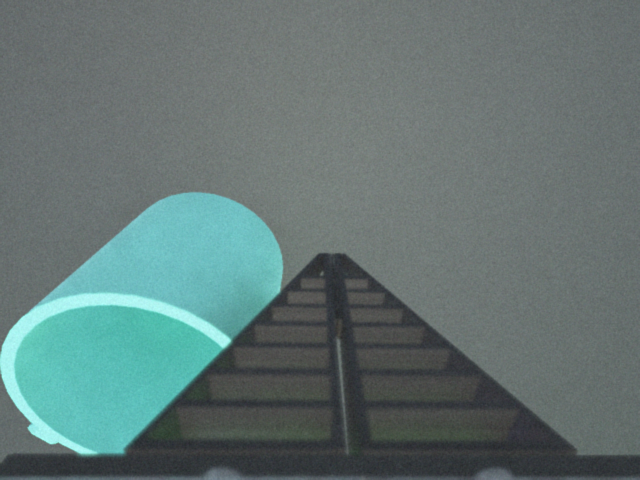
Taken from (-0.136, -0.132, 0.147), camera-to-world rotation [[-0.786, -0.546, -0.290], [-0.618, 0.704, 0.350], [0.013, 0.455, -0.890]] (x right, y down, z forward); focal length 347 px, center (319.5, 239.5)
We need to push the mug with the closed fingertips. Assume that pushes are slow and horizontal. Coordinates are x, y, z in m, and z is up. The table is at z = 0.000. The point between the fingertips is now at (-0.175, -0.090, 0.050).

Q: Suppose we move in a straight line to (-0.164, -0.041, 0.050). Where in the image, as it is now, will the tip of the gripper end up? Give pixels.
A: (222, 338)

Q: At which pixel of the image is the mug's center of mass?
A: (175, 311)

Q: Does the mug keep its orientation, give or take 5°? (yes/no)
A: no
